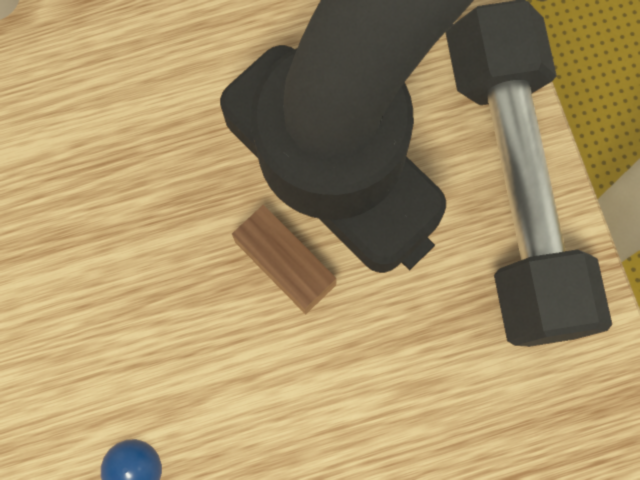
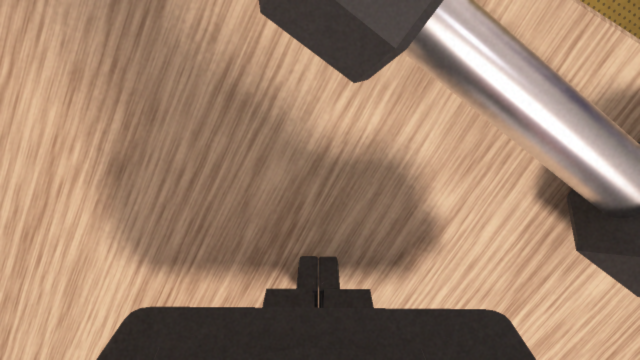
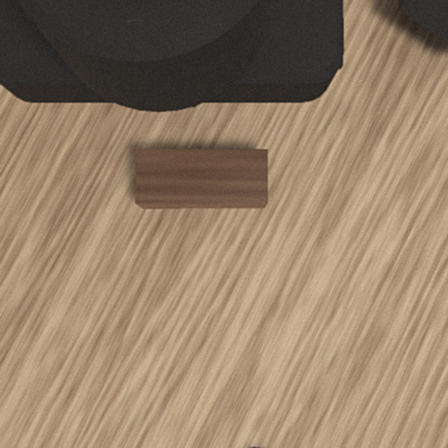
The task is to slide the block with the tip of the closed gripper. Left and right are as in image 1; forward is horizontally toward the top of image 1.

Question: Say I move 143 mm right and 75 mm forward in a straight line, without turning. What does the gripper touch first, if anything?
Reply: The dumbbell
